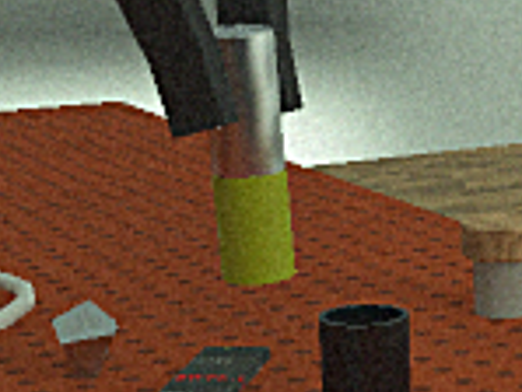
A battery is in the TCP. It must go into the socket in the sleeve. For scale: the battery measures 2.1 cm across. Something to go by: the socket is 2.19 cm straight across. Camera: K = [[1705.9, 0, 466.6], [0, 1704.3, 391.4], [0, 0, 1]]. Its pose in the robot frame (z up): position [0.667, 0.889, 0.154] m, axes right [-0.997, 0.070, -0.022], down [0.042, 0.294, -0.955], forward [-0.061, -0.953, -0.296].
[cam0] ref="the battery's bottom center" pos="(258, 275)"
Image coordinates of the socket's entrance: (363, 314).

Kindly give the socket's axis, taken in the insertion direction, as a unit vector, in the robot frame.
[0.00, 0.00, -1.00]
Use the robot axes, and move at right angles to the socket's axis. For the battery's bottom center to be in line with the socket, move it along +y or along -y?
+y
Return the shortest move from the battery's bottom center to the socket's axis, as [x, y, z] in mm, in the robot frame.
[-29.5, 23.0, 0.0]
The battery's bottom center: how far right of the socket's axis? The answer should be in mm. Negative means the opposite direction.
-28.8
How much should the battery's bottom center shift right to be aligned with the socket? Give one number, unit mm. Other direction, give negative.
28.8
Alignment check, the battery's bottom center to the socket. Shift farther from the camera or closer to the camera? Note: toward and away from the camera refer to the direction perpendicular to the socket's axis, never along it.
closer
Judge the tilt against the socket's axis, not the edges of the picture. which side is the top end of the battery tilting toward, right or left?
left
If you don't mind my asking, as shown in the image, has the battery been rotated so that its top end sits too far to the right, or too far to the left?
Its top end sits 2° too far to the left.
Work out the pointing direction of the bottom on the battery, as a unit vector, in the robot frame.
[-0.03, -0.05, -1.00]
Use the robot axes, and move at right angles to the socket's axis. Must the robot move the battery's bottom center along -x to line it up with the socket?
yes
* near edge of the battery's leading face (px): (258, 286)
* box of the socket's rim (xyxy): [324, 305, 403, 325]
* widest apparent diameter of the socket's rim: 79 px
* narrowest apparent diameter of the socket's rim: 20 px
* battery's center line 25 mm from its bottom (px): (250, 190)
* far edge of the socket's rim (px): (362, 305)
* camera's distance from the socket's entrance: 47.4 cm
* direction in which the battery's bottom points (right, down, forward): [0.05, 0.94, 0.35]
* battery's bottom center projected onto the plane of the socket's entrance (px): (260, 298)
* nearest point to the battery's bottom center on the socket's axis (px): (362, 290)
